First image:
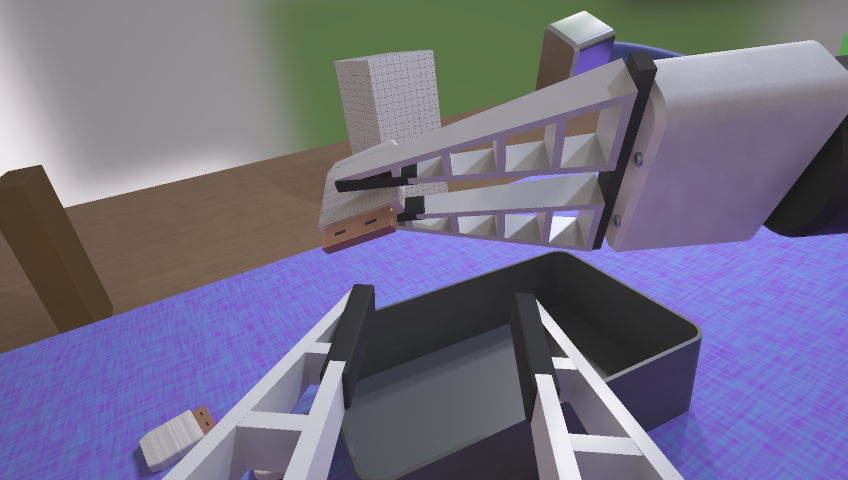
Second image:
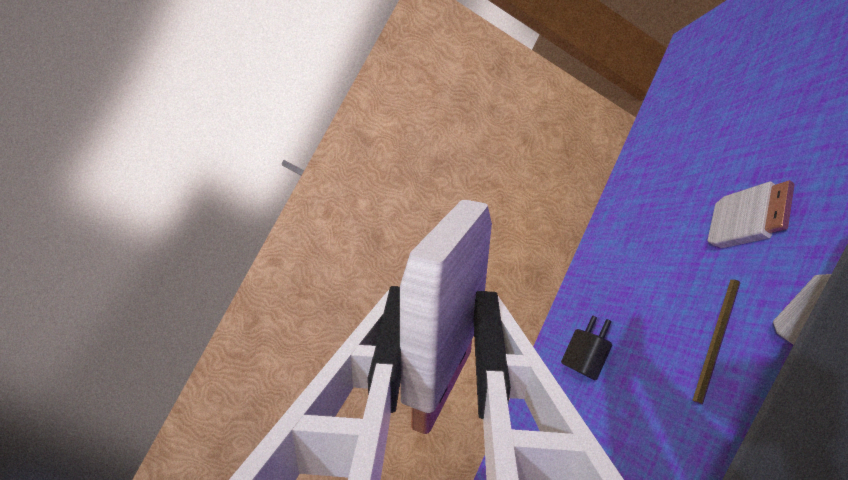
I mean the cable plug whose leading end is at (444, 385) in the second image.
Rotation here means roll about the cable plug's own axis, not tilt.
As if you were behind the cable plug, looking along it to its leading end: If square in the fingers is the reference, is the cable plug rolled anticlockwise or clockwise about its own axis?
Clockwise

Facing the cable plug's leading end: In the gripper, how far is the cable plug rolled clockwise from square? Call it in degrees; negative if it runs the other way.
-20

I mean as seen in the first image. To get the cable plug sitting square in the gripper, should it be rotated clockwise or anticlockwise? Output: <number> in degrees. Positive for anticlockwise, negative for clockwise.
-20

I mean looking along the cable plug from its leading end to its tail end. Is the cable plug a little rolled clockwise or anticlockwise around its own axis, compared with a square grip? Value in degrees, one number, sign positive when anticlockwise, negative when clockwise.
20

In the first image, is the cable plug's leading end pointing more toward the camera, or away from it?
Toward
